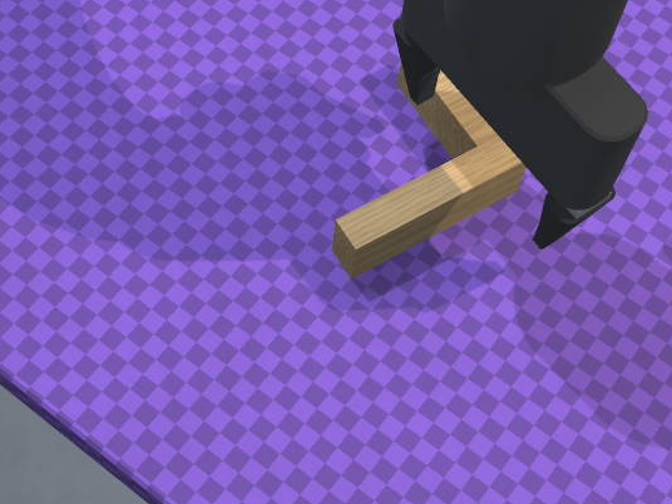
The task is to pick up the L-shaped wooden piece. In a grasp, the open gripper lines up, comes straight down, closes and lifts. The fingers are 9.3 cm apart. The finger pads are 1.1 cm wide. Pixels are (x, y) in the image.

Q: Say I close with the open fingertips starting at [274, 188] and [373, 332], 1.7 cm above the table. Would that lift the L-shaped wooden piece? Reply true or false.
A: false
